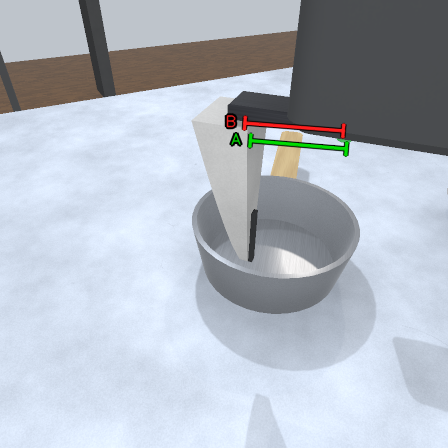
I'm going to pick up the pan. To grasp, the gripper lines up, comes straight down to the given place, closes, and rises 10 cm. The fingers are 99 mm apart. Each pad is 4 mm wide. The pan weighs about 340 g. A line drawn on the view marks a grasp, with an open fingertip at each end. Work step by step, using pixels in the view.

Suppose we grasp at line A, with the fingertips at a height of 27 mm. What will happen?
Open fingertips: (250, 140) and (346, 148)
Way in: clear.
The fingers overlap it by 10 mm from their tips.
Width at the pads: 21 mm
Once gripped, the pads press on it head-on.
Weight: about 340 g
Center of mass: (272, 237), 141 mm horizontally from the middle of where it's gripped
That's more twist than the pads can resist.
Answer: It swings in the fingers, since they grip too far from its center of mass.
